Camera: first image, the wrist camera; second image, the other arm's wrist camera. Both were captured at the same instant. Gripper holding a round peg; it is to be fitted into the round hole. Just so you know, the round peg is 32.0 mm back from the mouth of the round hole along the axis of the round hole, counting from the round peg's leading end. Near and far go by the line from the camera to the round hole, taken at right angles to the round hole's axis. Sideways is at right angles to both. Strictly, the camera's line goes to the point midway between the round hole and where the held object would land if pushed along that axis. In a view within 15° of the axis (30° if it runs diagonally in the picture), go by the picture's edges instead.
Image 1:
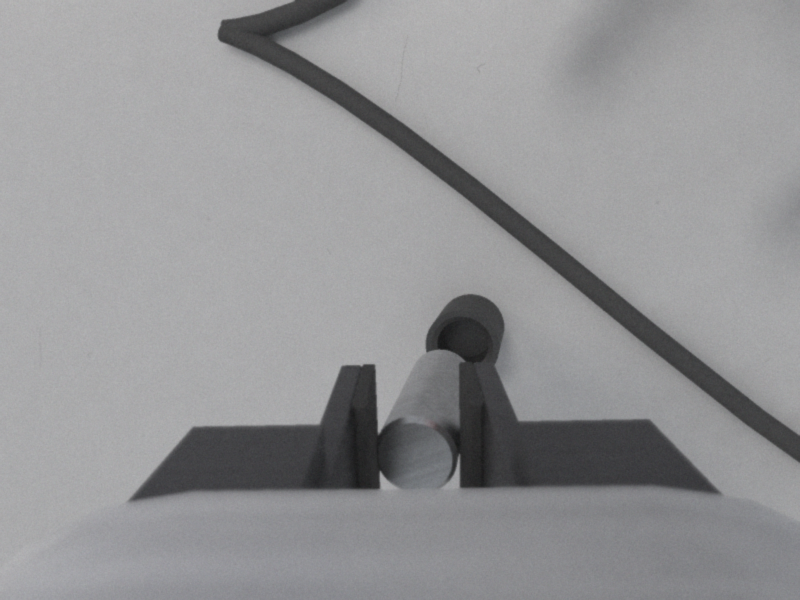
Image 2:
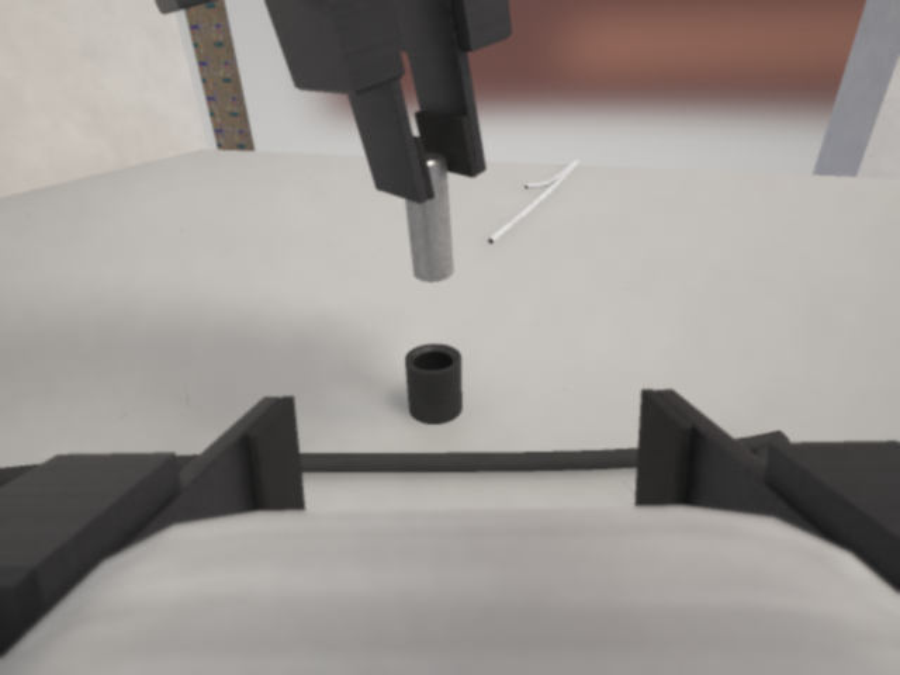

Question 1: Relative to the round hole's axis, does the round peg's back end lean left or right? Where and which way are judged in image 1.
right
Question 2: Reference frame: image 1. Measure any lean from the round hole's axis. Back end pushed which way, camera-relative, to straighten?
Away from the camera.
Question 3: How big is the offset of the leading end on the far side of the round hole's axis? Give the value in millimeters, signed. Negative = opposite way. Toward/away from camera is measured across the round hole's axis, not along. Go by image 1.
-2.6
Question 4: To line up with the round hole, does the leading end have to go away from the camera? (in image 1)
yes
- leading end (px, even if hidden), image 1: (441, 377)
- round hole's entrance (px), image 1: (461, 346)
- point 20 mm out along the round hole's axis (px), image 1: (450, 371)
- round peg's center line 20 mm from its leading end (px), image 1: (428, 416)
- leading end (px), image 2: (433, 274)
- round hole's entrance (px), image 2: (433, 357)
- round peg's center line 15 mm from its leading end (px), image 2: (429, 228)
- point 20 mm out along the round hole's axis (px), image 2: (430, 305)
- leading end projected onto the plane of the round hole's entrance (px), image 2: (437, 361)
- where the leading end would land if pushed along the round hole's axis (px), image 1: (462, 336)
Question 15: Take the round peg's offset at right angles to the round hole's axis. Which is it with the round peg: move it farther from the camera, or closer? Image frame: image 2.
Move it farther from the camera, 2.4 mm.
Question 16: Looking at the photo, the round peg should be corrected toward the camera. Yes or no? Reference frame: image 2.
No
